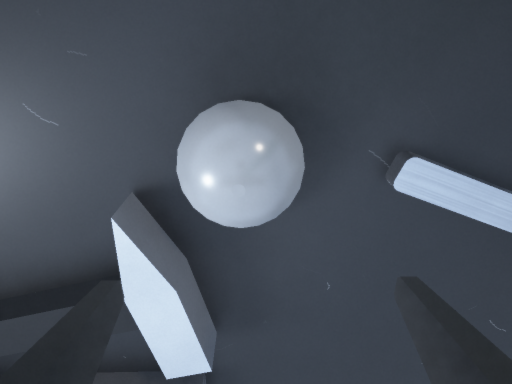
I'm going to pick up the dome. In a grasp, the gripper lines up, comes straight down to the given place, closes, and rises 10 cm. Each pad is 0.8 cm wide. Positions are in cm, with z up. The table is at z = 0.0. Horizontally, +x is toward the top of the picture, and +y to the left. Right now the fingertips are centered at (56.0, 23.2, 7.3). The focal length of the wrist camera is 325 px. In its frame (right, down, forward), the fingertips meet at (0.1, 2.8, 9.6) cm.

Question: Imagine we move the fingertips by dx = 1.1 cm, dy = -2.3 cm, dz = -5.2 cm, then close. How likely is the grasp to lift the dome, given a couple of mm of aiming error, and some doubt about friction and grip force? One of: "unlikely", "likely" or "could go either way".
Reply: unlikely
